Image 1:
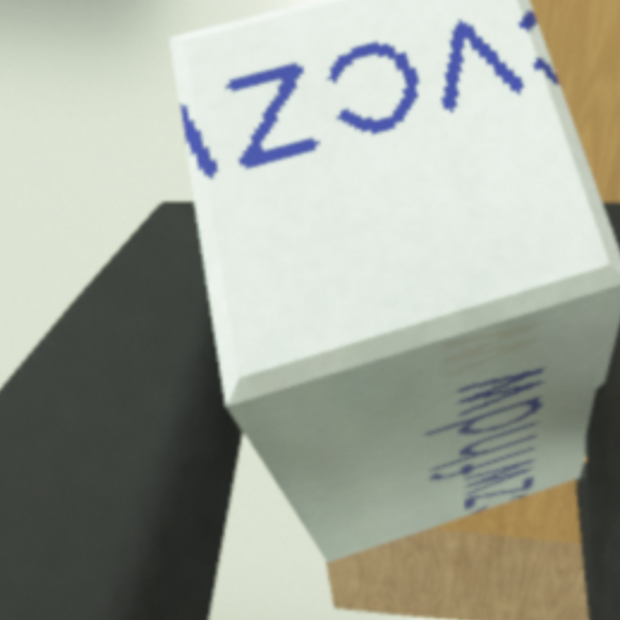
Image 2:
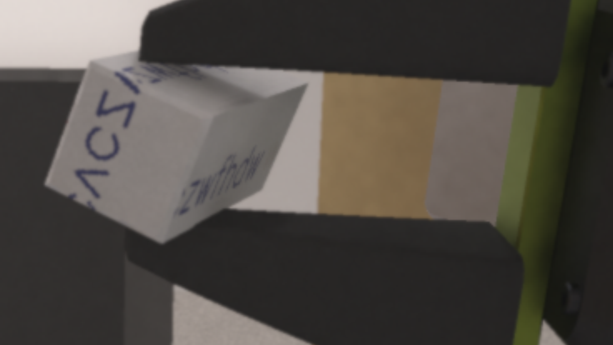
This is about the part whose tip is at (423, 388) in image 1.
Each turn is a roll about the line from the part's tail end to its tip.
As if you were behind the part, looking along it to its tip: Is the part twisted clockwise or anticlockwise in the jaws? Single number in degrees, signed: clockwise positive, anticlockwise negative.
-17
